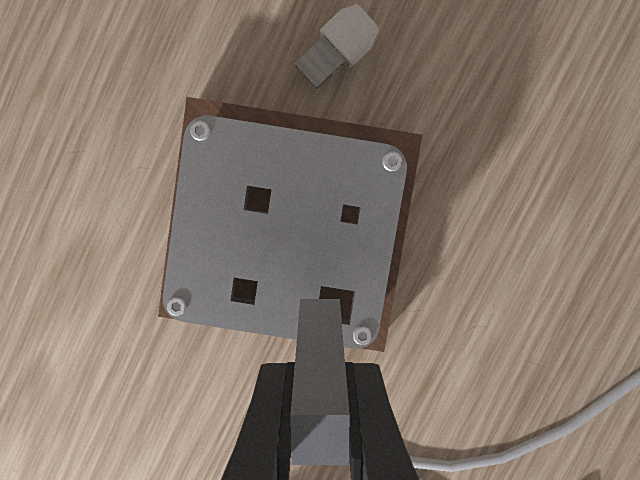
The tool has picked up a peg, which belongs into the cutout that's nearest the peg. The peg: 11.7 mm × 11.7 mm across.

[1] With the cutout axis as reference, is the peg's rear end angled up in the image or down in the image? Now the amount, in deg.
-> 9.6 degrees down

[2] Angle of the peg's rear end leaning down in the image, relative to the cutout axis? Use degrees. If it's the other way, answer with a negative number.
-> 9.6

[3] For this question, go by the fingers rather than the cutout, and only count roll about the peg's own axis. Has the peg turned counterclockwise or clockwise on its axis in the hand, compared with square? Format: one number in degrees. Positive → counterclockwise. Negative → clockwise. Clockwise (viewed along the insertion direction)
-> 0.0
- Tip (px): (320, 317)
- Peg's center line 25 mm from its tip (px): (320, 356)

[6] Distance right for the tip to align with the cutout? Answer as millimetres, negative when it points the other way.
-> 5

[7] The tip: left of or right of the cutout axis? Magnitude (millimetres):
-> 5 mm left
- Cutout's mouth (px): (335, 305)

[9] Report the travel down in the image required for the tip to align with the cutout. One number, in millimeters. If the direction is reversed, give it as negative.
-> 3

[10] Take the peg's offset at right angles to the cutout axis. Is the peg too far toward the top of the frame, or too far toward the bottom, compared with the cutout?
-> Too far toward the top

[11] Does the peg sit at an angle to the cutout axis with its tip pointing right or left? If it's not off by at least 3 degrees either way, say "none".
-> none
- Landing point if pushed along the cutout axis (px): (320, 296)

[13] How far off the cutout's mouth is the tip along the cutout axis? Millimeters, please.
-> Can't tell exactly when looking along the axis: probably 27 to 50 mm. A look from the side would help.
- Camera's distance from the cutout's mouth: 21.3 cm

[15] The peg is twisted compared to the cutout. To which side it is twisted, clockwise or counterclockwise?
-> Counterclockwise
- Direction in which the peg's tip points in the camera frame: [0.00, -0.28, 0.96]
